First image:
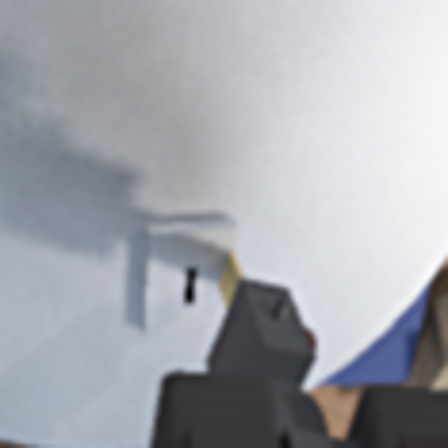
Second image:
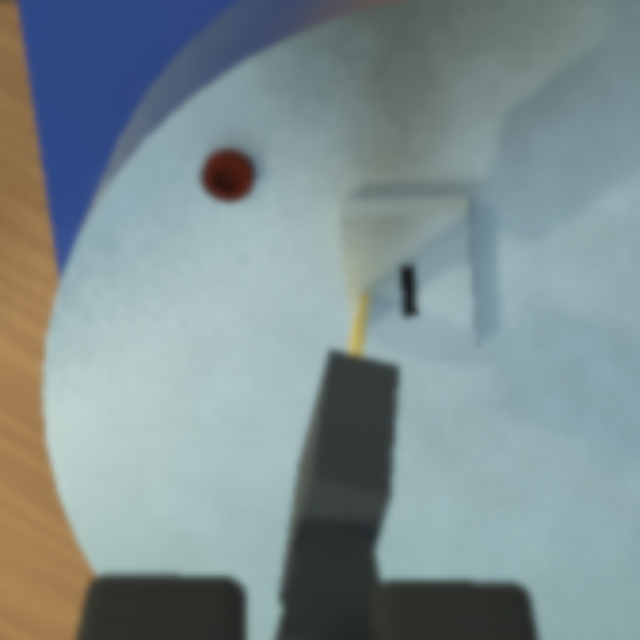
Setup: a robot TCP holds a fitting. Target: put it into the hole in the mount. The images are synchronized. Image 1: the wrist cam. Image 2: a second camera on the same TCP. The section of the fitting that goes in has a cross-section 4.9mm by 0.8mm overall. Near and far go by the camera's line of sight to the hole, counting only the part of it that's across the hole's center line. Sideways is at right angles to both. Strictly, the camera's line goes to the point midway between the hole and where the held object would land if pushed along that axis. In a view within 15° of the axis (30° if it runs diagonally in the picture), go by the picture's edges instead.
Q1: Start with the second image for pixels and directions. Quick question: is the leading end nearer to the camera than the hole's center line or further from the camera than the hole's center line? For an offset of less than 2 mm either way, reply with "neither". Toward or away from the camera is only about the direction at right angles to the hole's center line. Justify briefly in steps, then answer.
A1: The second image: leading end at (359, 314), hole at (408, 290)
The first image: leading end at (227, 269), hole at (190, 286)
Let g be the gap along the axis, d the offset away from the second image's camera, and s the offset to the right in the second image
s ≈ -4.3 mm
In the second image it looks 2.4 mm out along the axis: 0.54 g + 0.84 d + 0.02 s = 2.4
In the first image it looks -0.7 mm out along the axis: 0.48 g - 0.8 d - 0.36 s = -0.7
Solving: g = 0.1 mm, d = 2.9 mm
So: Further

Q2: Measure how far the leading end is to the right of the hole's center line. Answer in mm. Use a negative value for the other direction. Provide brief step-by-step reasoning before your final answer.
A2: Leading end at (359, 314), hole at (408, 290)
Gap along the axis ≈ 0.1 mm
Pushed straight in, it lands at (359, 313)
Its miss has a component of 47.0 px to the left
Scale that way ≈ 10.81 px/mm
Offset = 47.0 / 10.81 = 4.3 mm
So: -4.3

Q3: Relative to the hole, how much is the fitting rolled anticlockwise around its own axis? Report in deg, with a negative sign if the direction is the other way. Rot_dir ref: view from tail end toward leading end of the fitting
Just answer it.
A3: -17

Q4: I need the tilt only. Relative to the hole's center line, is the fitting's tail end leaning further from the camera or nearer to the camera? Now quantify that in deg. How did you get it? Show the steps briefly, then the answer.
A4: If it were straight, the fitting would be seen about 33° from end-on
It's seen about 33° from end-on
Its tail end leans 33 - 33 = 0°
So: 0 degrees
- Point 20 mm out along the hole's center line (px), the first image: (210, 362)
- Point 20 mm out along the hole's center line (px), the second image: (400, 425)
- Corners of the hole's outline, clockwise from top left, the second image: (399, 264), (415, 264), (418, 316), (402, 317)
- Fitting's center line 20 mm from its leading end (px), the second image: (344, 450)
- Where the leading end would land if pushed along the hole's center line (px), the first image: (226, 268)
